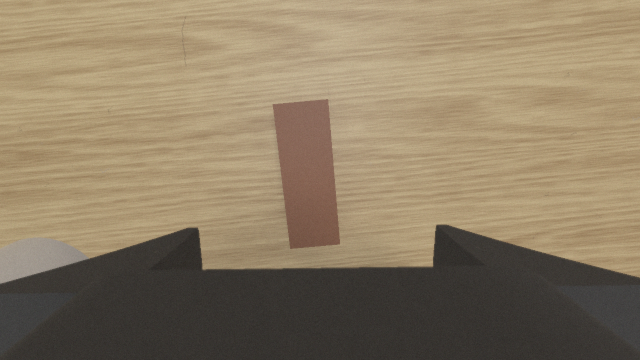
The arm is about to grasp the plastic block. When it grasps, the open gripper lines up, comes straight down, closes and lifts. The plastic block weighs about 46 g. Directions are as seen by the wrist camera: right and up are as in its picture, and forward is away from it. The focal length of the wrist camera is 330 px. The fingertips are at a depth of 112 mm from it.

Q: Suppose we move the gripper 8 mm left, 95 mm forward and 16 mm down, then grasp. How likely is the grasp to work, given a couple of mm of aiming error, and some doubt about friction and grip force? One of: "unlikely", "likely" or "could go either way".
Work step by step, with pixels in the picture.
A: Open fingertips: [242, 242] and [369, 241]
Their height above the table: 12 mm
Way in: clear.
The fingers overlap it by 8 mm from their tips.
Width at the pads: 29 mm
Once gripped, the pads press on it head-on.
Weight: about 46 g
Center of mass: [308, 174], 40 mm horizontally from the middle of where it's gripped
The pads can hold that.
Answer: likely
